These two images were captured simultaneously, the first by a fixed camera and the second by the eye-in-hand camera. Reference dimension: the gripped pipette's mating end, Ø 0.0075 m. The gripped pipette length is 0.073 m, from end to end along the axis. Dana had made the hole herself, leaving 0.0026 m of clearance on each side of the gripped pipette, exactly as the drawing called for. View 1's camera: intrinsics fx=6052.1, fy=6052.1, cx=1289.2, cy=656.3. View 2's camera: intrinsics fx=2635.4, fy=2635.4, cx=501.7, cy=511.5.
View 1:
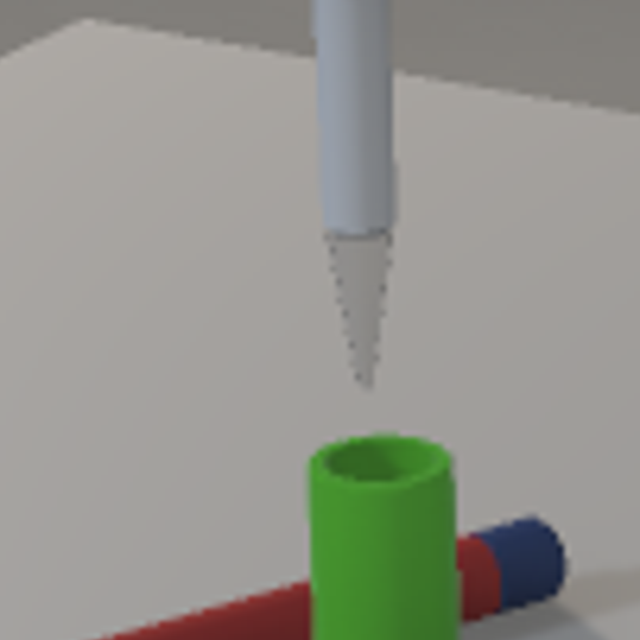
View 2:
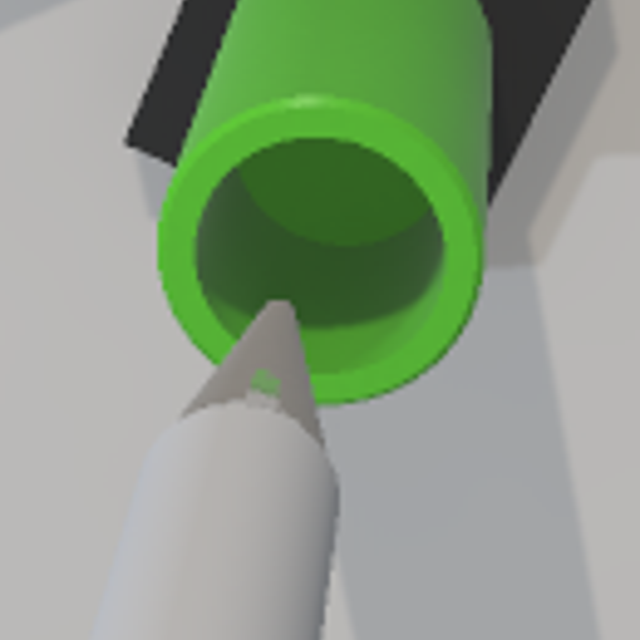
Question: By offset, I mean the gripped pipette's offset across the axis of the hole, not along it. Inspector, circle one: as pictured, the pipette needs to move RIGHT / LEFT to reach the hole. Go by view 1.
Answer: Right

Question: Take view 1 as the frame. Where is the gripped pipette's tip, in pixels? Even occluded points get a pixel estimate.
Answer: [365, 388]

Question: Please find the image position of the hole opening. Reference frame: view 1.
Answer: [380, 460]

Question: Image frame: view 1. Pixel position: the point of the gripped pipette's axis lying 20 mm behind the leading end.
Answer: [359, 219]

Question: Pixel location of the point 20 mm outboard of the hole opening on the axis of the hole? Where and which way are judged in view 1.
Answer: [373, 293]

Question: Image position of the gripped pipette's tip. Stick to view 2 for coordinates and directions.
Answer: [278, 314]

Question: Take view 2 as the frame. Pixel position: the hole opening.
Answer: [320, 257]

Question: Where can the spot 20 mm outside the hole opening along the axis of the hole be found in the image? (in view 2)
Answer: [287, 420]

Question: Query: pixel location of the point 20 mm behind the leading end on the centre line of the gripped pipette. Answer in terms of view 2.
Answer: [238, 498]

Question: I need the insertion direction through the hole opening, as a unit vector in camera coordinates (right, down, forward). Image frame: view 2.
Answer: [0.01, -0.44, 0.90]

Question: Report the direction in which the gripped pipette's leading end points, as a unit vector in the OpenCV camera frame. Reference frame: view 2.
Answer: [0.00, -0.44, 0.90]

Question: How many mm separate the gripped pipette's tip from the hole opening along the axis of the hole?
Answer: 8.6 mm

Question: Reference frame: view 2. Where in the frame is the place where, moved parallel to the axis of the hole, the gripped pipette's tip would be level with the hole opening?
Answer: [293, 250]

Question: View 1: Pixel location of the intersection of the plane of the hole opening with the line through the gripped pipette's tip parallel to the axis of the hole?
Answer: [368, 460]
